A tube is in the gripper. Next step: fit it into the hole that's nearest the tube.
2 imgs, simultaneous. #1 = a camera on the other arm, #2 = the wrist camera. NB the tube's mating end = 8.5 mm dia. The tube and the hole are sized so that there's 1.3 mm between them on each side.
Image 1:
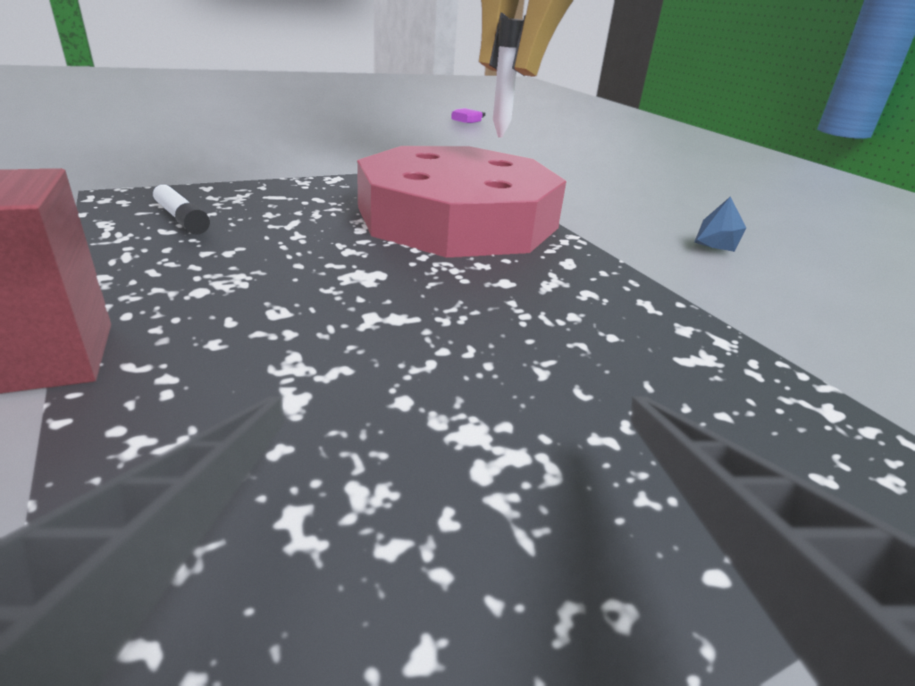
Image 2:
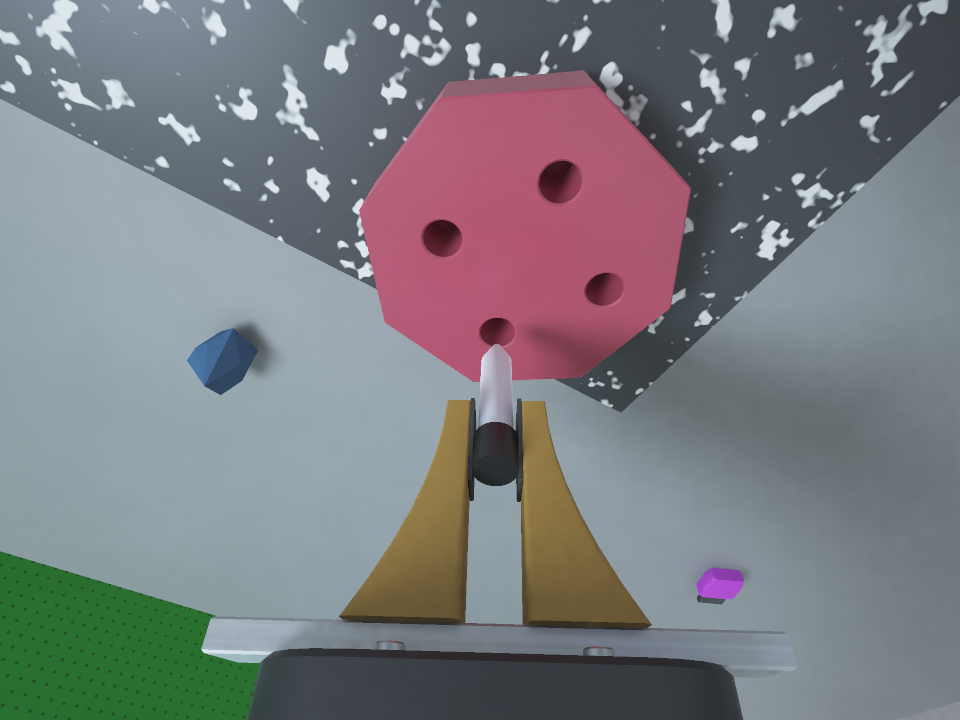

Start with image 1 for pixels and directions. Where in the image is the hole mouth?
x=500, y=163

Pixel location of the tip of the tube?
x=500, y=137

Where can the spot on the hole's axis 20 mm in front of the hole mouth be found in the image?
x=505, y=119

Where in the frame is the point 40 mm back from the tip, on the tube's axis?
x=509, y=40

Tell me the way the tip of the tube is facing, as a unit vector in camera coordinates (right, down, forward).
[-0.06, 0.84, 0.55]

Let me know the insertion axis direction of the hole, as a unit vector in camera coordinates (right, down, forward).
[-0.07, 0.84, 0.53]

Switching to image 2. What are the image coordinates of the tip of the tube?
x=496, y=346

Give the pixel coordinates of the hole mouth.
x=497, y=333

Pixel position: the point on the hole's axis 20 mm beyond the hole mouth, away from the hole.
x=497, y=372

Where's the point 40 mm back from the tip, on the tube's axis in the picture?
x=495, y=444

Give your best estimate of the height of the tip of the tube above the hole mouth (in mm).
12.7 mm

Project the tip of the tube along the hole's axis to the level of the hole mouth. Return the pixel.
x=496, y=323

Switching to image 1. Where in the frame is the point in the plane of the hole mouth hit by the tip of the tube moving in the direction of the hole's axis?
x=497, y=164

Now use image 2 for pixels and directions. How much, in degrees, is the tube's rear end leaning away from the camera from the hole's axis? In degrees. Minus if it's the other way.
-1.2

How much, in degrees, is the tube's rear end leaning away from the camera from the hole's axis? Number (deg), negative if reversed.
-1.2

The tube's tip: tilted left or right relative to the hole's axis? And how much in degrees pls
0.0°

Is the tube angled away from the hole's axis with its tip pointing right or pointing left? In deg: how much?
0.0°

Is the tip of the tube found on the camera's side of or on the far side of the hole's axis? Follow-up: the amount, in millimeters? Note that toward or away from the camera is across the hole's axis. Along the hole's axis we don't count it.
Camera's side, 4.0 mm

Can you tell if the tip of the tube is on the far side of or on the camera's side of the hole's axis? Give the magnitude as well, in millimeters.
Camera's side, 4.0 mm

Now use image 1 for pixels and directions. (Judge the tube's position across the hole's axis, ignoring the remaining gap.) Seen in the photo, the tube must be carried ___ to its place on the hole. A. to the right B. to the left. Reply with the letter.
A
